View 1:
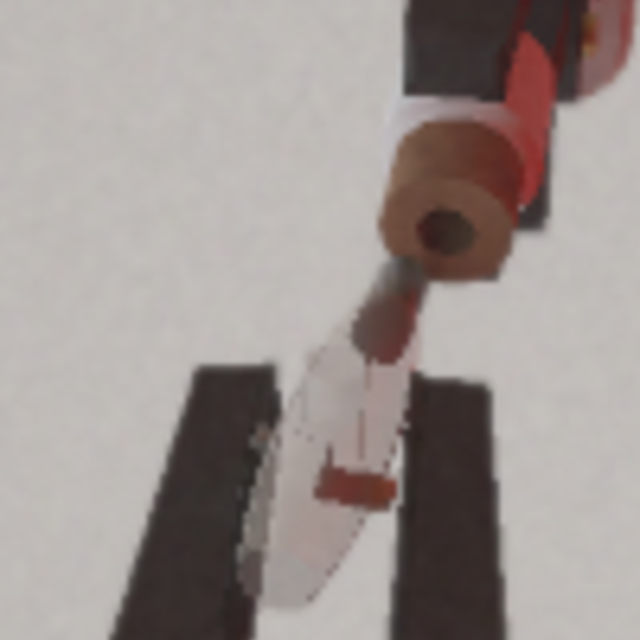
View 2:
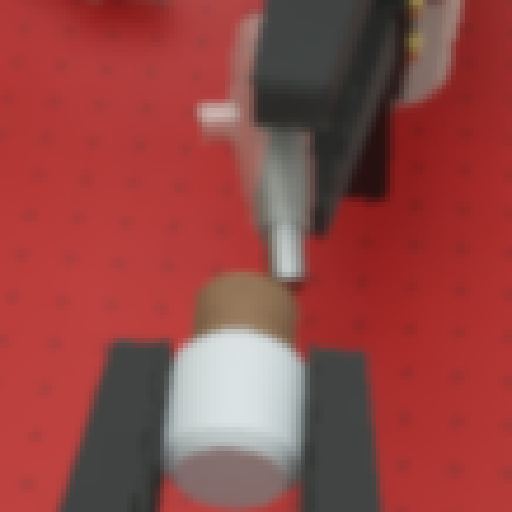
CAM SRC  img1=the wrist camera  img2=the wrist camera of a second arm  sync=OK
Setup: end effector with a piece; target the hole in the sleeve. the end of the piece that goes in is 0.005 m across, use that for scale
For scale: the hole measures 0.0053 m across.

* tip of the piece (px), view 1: (406, 274)
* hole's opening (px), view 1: (446, 232)
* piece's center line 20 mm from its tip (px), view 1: (351, 404)
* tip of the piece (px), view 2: (288, 286)
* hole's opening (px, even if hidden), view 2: (246, 307)
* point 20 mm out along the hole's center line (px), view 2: (257, 186)
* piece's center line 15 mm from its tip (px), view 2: (277, 187)
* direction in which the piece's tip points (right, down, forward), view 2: [0.11, 0.84, -0.54]
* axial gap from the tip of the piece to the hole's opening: 0.5 mm
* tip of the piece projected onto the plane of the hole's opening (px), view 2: (288, 289)
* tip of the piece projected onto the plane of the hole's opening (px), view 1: (406, 271)

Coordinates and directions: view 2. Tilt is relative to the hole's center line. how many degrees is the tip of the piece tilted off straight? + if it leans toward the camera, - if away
-4°

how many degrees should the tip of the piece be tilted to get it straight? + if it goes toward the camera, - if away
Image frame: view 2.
+4°

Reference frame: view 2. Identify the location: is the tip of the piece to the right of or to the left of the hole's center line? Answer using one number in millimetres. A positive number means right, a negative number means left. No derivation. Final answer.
4.7

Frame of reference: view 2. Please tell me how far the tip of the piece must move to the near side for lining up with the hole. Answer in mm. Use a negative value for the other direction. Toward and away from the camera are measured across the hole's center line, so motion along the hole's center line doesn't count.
-3.8

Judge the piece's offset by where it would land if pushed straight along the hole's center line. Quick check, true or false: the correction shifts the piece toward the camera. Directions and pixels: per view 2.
False

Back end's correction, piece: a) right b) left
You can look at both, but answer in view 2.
a

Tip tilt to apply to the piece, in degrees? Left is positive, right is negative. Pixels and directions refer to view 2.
+9°
